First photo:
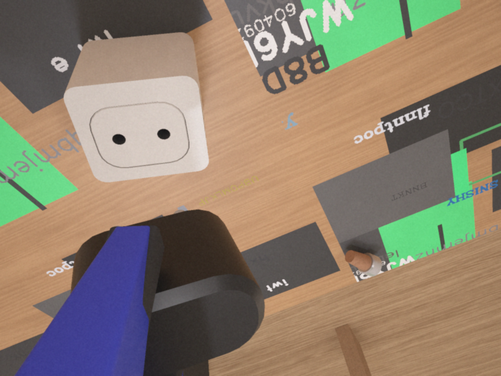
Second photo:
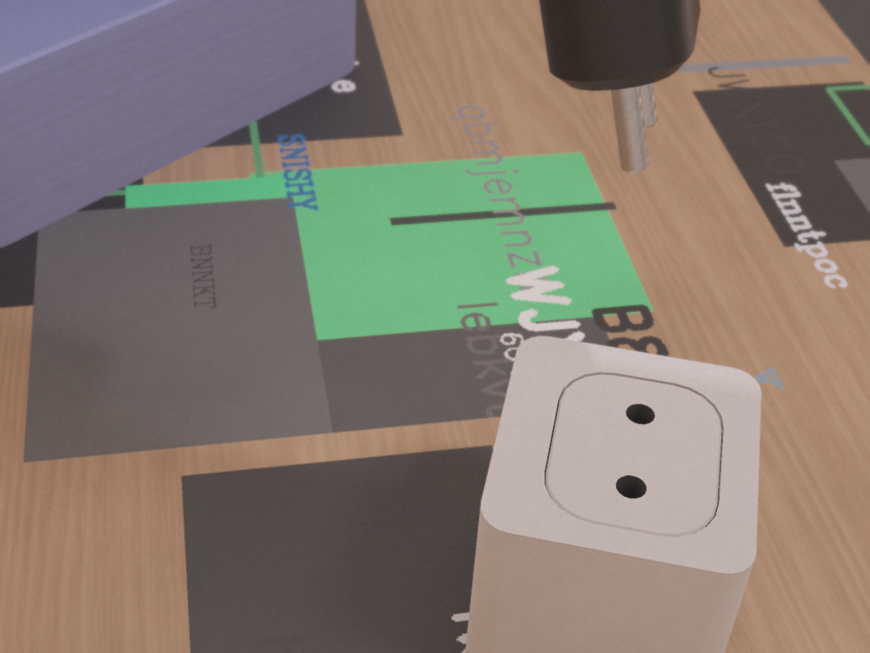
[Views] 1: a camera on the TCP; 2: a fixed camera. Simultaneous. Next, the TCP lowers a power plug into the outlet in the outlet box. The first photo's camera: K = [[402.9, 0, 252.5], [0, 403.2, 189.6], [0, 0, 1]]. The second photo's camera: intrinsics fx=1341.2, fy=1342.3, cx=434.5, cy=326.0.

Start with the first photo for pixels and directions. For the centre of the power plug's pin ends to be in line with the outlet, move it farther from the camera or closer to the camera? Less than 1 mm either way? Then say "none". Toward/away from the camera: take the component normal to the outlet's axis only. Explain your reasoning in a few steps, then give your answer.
The first photo: tip at (148, 223), outlet at (141, 136)
The second photo: tip at (640, 146), outlet at (635, 449)
Let g be the gap along the axis, d the offset away from the first photo's camera, and s the offset to the right in the first photo
s ≈ 4.7 mm
In the first photo it looks 25.7 mm out along the axis: 0.57 g + 0.82 d - 0.02 s = 25.7
In the second photo it looks 47.6 mm out along the axis: 0.7 g - 0.15 d + 0.7 s = 47.6
Solving: g = 61.0 mm, d = -10.9 mm
Final answer: farther
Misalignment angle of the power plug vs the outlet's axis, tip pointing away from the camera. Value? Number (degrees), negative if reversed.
18
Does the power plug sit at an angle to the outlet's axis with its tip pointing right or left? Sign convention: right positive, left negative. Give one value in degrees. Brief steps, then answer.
Tip at (148, 223)
30 mm back along its center line: (161, 281)
If it were straight, that would be at (144, 309)
The difference has a component of 14.4 px right
At about 4.18 px/mm, that's 14.4 / 4.18 = 3.4 mm
Its rear end leans asin(3.4 / 30) = 7° that way, so its tip points left
Final answer: -7
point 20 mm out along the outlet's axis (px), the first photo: (138, 165)
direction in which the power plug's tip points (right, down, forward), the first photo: [-0.32, -0.40, 0.86]
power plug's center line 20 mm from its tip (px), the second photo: (625, 24)
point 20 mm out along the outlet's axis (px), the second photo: (652, 371)
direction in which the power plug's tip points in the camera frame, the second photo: [0.18, 0.87, 0.45]
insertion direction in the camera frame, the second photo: [-0.05, 0.75, 0.66]
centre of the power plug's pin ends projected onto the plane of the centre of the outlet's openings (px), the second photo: (592, 413)
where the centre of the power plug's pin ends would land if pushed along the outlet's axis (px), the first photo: (154, 116)
